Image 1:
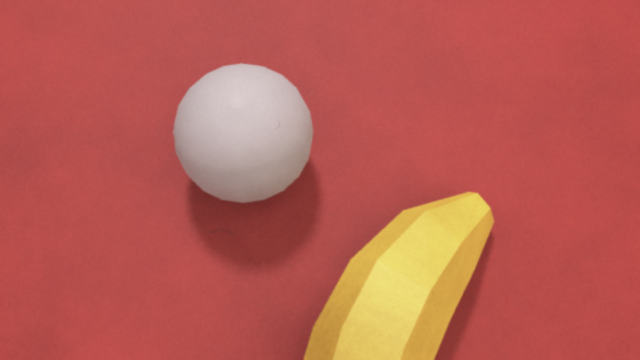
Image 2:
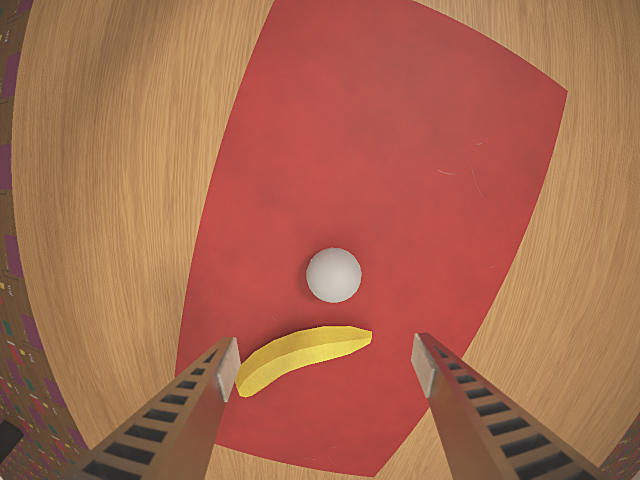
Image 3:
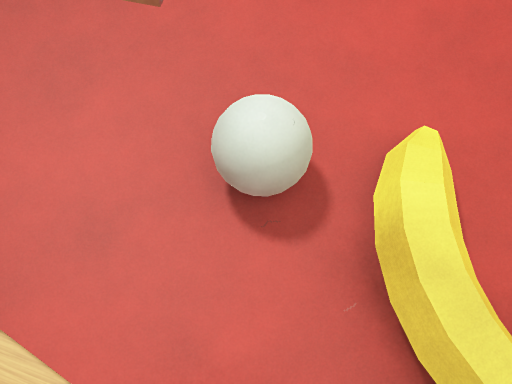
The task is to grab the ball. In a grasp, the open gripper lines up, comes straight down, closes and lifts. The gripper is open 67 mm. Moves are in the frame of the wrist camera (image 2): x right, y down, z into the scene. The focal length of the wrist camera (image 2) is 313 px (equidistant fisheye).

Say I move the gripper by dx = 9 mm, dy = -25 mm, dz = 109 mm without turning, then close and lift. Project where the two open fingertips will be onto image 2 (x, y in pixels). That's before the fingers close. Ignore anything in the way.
(288, 264) and (381, 262)

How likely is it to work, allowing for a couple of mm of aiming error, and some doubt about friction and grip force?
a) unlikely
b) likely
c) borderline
a
